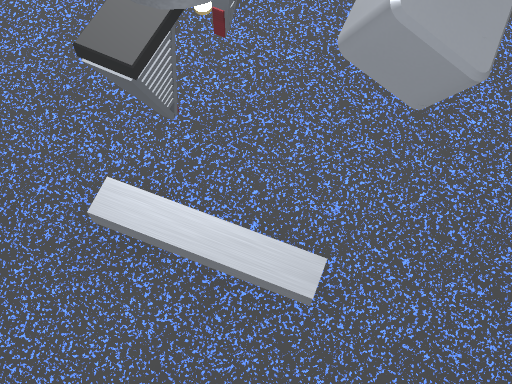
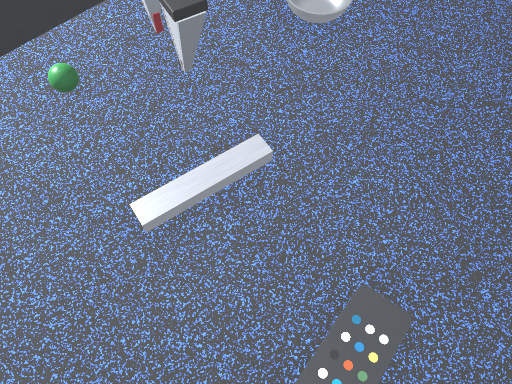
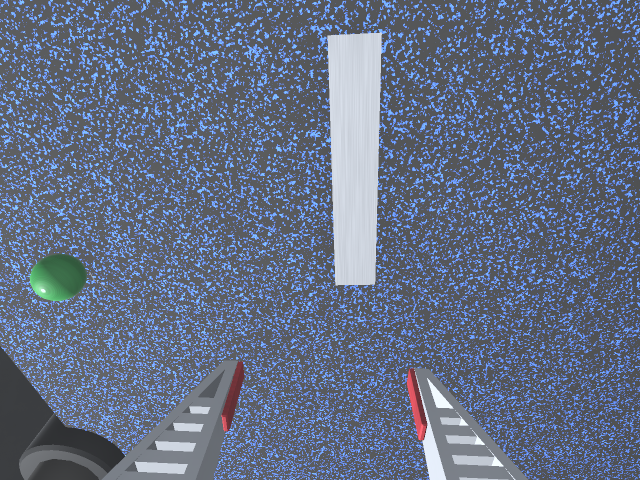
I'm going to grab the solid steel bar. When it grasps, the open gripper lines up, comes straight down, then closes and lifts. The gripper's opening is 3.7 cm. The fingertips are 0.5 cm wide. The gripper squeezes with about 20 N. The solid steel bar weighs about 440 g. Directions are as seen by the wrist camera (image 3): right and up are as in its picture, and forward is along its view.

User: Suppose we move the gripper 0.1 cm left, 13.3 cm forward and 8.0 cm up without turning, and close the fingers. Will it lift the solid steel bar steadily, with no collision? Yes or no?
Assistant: No

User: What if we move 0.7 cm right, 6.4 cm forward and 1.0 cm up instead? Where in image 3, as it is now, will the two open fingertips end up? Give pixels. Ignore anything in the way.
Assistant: (293, 288) and (387, 291)

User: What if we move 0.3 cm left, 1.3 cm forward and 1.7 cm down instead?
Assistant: (241, 417) and (383, 424)
